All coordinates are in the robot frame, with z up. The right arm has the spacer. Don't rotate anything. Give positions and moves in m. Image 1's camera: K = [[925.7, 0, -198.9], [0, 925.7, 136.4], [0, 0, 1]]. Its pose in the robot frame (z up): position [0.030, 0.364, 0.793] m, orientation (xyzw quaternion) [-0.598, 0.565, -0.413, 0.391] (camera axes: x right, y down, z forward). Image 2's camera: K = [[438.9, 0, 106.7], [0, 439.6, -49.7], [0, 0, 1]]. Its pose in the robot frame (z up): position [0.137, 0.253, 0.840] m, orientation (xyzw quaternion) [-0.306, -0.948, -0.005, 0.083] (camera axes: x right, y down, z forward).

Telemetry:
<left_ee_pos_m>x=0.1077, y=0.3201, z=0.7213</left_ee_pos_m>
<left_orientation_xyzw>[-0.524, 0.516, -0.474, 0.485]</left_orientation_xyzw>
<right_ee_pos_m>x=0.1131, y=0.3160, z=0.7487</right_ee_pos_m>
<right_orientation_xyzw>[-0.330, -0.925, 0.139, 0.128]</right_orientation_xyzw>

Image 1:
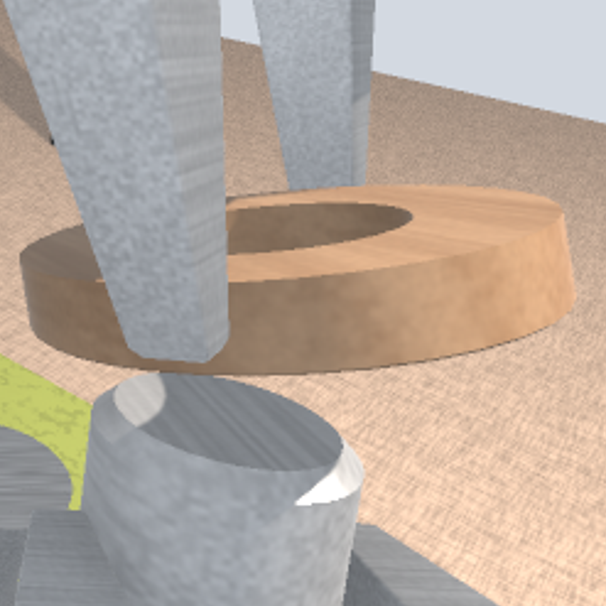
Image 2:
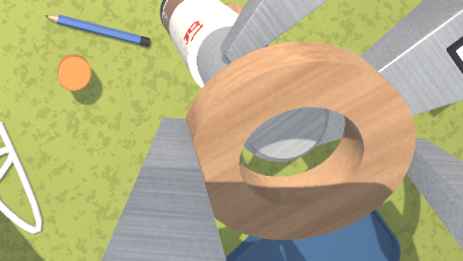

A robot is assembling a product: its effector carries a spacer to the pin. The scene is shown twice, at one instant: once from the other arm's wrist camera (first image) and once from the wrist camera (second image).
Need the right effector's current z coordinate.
0.7487

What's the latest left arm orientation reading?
[-0.524, 0.516, -0.474, 0.485]

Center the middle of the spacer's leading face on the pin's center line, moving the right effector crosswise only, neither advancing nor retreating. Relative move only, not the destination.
x=-0.0021, y=0.0042, z=0.0004
